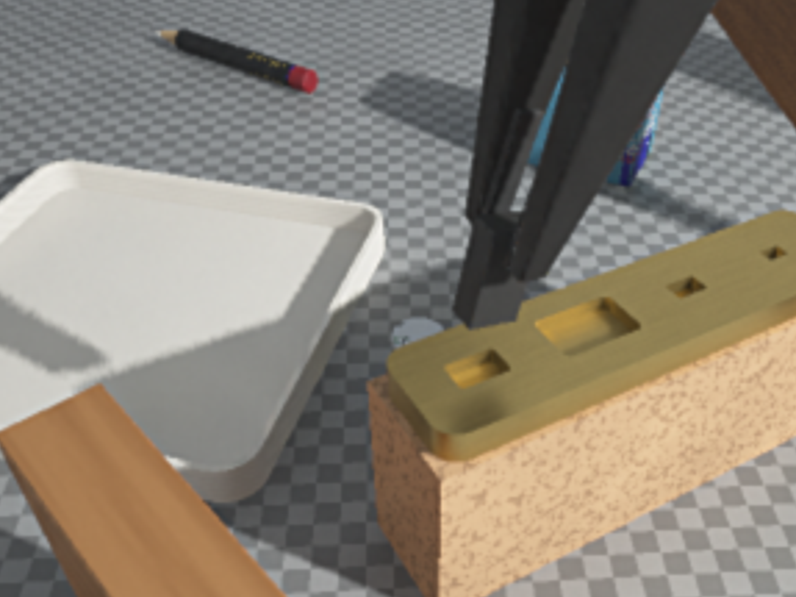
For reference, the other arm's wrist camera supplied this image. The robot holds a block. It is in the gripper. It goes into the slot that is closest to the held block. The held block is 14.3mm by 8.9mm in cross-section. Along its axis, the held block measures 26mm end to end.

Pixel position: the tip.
(483, 316)
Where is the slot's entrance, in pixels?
(477, 368)
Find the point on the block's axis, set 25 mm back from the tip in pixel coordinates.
(508, 226)
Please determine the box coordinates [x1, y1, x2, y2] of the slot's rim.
[442, 347, 513, 389]
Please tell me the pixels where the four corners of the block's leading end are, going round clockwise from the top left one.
(452, 311), (497, 303), (514, 321), (469, 330)
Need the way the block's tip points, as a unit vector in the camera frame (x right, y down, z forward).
[-0.22, 0.76, 0.62]
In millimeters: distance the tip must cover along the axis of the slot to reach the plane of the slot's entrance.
16.5 mm
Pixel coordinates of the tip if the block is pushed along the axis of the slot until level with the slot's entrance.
(481, 366)
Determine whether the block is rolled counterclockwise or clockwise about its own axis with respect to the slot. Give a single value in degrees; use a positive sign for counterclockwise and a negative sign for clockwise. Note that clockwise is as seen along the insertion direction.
0
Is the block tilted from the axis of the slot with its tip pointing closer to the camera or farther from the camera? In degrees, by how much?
Closer, 5°
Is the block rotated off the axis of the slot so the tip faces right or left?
Left
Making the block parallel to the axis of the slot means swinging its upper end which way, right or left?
Left
